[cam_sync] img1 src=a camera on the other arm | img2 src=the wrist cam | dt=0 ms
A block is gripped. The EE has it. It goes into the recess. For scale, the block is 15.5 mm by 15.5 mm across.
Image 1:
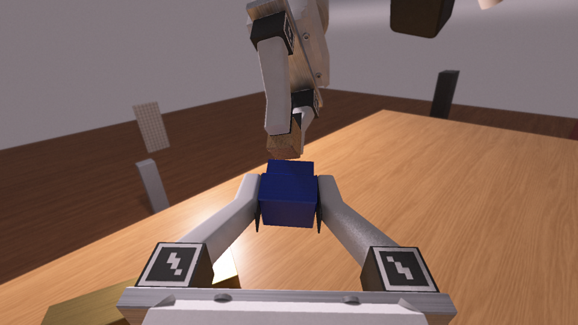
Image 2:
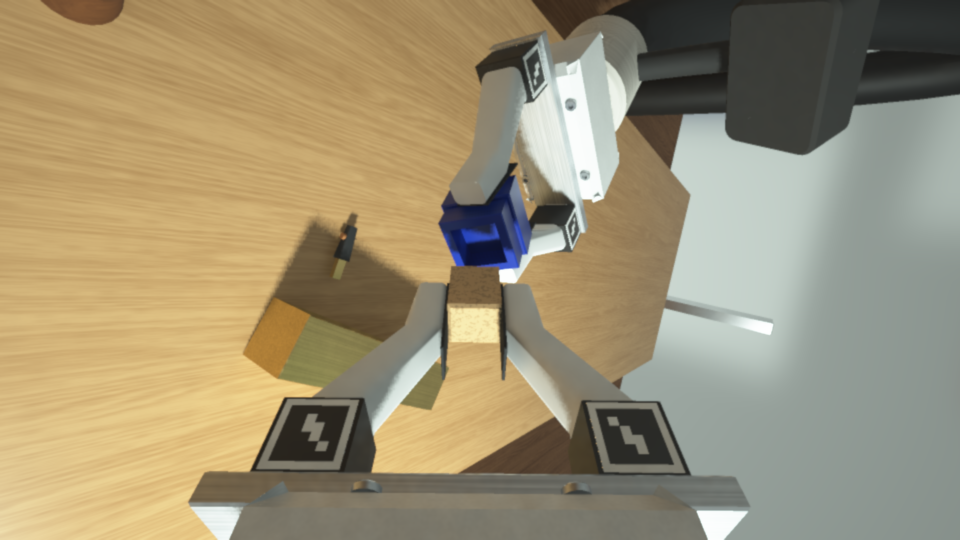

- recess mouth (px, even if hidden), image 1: (291, 173)
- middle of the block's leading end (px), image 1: (283, 154)
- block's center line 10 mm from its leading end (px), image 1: (284, 139)
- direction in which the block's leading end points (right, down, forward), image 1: [-0.07, 0.89, -0.45]
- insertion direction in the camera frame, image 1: [-0.08, 0.77, -0.63]
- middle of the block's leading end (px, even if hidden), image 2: (474, 283)
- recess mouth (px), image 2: (479, 246)
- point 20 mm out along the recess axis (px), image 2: (465, 283)
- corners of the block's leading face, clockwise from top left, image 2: (454, 266), (496, 267), (494, 299), (454, 298)
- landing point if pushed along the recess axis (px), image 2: (483, 258)
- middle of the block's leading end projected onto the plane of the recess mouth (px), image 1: (281, 173)
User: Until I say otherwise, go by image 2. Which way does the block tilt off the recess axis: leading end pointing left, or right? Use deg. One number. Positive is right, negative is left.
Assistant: -11
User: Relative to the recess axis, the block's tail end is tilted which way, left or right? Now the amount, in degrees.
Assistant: 11° right
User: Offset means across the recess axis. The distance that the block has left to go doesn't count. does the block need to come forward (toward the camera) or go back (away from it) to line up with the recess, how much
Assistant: forward, 5 mm
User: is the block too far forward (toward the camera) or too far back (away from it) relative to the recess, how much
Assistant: too far back, 5 mm
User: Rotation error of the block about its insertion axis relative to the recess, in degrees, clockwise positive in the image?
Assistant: +19
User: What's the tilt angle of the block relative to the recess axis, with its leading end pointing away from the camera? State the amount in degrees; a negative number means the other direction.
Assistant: 7
